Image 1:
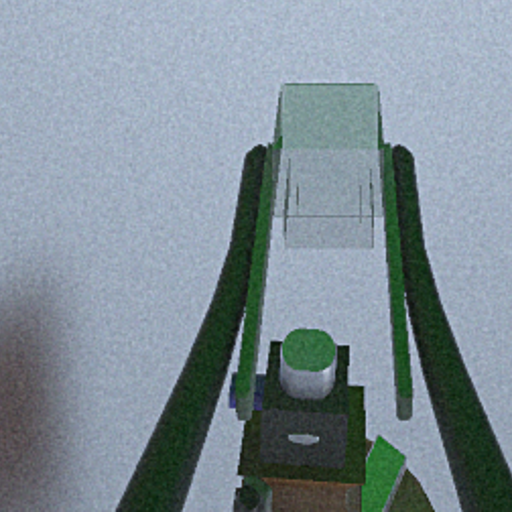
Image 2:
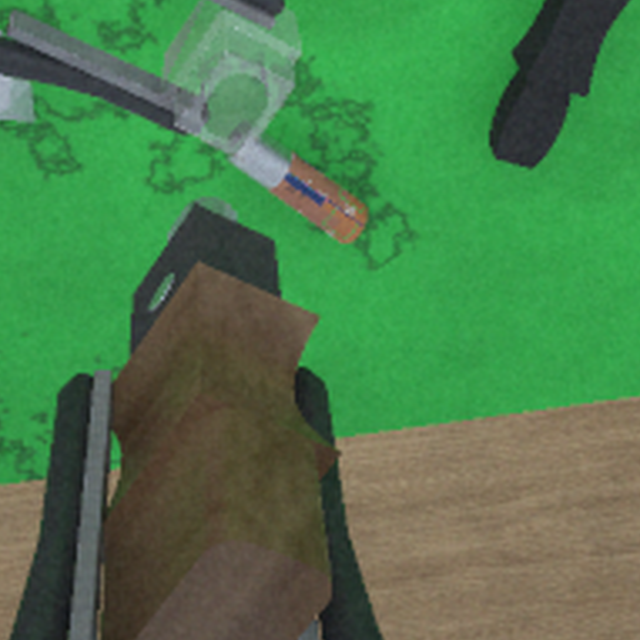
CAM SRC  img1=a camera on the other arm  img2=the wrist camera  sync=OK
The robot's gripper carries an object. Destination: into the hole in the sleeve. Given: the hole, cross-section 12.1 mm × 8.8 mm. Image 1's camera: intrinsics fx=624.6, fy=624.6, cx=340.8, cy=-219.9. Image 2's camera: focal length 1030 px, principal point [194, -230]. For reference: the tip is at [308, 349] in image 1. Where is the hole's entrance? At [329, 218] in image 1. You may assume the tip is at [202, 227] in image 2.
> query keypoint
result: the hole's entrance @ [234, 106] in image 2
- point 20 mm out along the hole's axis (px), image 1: [329, 303]
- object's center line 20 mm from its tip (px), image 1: [304, 424]
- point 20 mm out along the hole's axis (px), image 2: [241, 189]
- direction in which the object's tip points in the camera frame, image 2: [-0.01, -0.31, 0.95]
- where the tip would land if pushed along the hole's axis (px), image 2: [199, 114]
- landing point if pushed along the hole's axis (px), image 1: [307, 238]
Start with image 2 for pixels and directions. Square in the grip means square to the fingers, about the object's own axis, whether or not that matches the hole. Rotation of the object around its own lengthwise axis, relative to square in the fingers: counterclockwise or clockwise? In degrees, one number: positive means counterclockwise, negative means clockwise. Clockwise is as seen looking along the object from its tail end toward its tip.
-31
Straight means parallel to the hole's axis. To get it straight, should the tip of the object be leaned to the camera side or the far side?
Lean it 3° to the far side.
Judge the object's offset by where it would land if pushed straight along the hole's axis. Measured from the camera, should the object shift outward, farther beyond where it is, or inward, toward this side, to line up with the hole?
Inward
